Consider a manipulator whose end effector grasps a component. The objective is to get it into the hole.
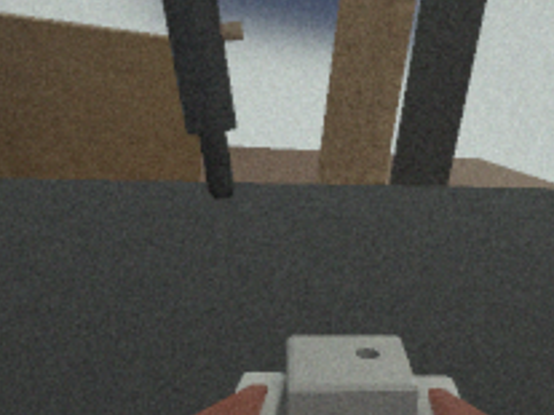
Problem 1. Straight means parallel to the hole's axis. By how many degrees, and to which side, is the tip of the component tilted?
7° to the right

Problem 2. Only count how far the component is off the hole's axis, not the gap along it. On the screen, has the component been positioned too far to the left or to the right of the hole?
It has been positioned too far to the left.

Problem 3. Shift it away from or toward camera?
Away
